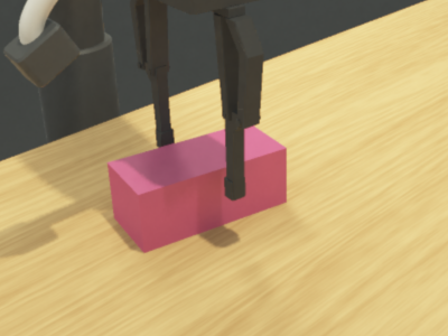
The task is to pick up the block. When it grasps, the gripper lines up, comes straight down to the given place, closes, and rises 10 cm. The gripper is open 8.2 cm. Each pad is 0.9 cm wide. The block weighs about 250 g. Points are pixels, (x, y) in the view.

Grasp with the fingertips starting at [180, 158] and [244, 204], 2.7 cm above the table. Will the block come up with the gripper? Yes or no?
Yes
